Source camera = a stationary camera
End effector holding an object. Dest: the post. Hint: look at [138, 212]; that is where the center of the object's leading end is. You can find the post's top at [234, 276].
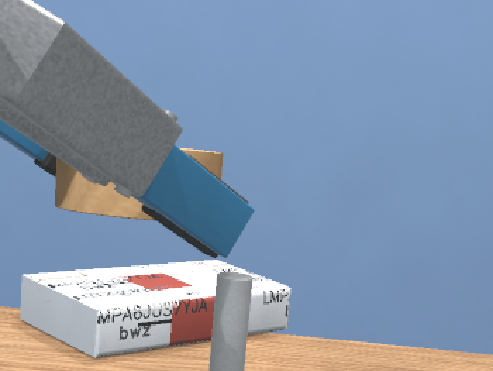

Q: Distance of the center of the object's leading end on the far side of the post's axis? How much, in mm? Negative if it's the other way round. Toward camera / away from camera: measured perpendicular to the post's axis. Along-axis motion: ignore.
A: +12.4
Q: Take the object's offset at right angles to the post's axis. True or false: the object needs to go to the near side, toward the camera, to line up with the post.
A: True
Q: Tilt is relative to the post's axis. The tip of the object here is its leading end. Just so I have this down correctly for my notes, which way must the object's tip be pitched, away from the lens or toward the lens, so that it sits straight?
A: Away
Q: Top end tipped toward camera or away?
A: away
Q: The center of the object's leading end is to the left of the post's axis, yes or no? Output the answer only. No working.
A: yes
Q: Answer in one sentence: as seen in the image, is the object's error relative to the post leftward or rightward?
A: Its error is leftward.
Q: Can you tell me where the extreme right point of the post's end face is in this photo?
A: [252, 277]
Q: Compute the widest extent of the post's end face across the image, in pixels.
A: 36 px
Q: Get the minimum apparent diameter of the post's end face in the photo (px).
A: 8 px
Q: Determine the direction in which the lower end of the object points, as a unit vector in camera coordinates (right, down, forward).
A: [-0.11, 0.98, 0.17]
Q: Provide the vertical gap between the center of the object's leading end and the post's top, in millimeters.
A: 15.0 mm
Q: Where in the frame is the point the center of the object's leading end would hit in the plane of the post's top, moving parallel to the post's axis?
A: [135, 258]
